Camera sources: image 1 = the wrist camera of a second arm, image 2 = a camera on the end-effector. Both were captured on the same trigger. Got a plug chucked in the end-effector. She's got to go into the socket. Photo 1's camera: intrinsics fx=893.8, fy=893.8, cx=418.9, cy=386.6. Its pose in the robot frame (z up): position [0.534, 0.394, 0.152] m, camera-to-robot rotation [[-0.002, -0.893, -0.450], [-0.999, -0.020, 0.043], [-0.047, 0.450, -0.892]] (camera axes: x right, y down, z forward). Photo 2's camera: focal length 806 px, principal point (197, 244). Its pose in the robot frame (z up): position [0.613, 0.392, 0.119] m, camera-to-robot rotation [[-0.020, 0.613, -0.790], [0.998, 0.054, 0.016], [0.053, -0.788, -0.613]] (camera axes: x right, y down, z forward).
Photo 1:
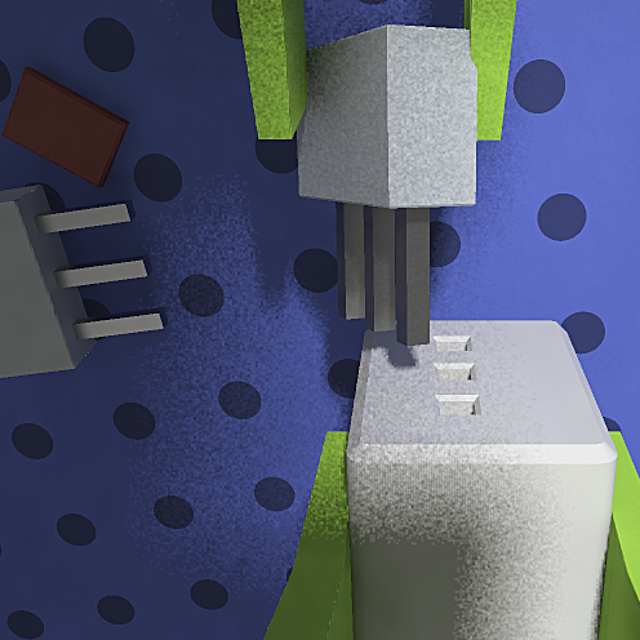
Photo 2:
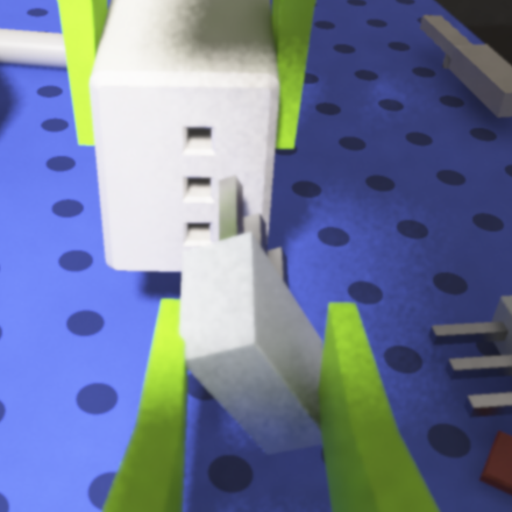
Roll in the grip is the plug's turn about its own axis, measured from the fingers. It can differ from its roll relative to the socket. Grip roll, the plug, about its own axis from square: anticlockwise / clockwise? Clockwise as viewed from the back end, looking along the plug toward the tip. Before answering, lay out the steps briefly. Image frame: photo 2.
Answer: Across its tip, its midline runs from (246, 222) to (262, 218)
Square in the fingers, that would run from (245, 220) to (263, 220)
So it's rolled about 26° anticlockwise
=> Anticlockwise
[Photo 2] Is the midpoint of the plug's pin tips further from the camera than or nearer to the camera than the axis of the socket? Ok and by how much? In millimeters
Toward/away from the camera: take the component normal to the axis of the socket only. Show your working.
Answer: Photo 2: tip at (254, 220), socket at (198, 189)
Photo 1: tip at (380, 328), socket at (454, 371)
Let g be the gap along the axis, d the offset away from photo 2's camera, and s the offset to the right in photo 2
s ≈ 11.5 mm
In photo 2 it looks 5.9 mm out along the axis: 0.59 g + 0.81 d - 0.05 s = 5.9
In photo 1 it looks 6.5 mm out along the axis: 0.92 g + 0.4 d - 0.03 s = 6.5
Solving: g = 5.8 mm, d = 3.8 mm
=> 3.8 mm further
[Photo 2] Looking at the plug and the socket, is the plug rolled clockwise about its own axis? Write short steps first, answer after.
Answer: Across its tip, its midline runs from (246, 222) to (262, 218)
Matched to the socket, that would run from (245, 220) to (263, 220)
So it's rolled about 26° anticlockwise
=> No
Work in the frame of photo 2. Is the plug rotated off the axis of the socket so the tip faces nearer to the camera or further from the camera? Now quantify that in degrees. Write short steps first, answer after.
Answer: If it were straight, the plug would be seen about 38° from end-on
It's seen about 48° from end-on
Its back end leans 48 - 38 = 10° further from the camera, so its tip points nearer to the camera
=> 10° nearer
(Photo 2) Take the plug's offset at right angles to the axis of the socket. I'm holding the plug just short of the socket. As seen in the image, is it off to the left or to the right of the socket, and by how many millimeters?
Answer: To the right, 11.5 mm
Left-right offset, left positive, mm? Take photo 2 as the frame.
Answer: -11.5 mm
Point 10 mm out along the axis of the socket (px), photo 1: (455, 311)
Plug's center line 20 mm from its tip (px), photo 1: (378, 199)
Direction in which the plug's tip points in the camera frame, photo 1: [0.00, 0.97, 0.25]
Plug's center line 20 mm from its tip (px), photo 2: (257, 299)
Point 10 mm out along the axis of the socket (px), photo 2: (197, 219)
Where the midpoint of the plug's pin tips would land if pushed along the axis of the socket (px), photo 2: (253, 203)
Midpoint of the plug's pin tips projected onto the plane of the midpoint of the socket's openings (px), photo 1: (381, 363)
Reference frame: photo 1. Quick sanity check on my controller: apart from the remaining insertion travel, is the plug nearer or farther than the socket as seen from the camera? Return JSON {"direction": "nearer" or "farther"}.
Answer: {"direction": "farther"}
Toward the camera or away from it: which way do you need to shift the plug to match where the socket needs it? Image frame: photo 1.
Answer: Toward
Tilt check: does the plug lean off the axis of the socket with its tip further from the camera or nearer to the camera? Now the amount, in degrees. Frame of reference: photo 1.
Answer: 10° nearer
